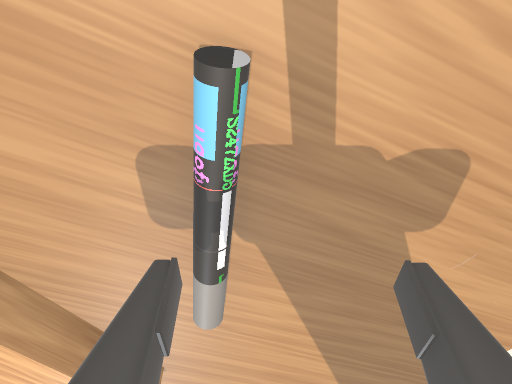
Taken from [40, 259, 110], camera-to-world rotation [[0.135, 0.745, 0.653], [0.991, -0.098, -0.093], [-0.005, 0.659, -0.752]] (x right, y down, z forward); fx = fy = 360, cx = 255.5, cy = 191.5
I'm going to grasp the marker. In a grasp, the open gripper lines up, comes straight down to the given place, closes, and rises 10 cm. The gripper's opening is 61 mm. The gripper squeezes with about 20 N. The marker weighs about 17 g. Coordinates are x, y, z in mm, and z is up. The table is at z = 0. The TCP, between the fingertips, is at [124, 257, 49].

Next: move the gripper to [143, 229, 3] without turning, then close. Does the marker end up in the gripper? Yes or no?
Yes
